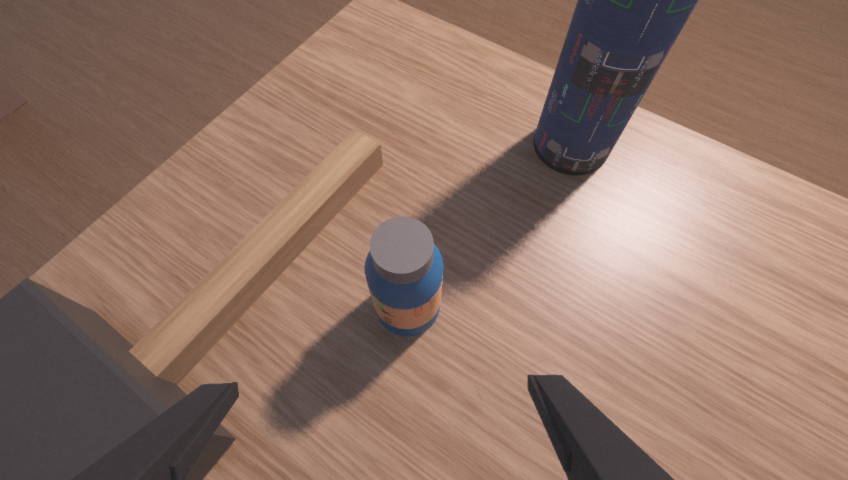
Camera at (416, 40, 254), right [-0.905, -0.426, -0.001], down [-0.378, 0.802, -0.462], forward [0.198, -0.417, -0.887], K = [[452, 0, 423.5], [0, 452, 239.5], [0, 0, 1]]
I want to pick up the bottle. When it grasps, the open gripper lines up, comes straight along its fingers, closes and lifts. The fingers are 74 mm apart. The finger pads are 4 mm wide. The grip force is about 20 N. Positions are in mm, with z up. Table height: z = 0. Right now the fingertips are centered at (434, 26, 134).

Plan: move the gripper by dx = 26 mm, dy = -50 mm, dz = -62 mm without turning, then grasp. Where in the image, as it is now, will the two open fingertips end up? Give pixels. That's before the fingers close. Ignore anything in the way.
(310, 277) and (479, 273)

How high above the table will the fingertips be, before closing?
72 mm

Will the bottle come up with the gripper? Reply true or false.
false
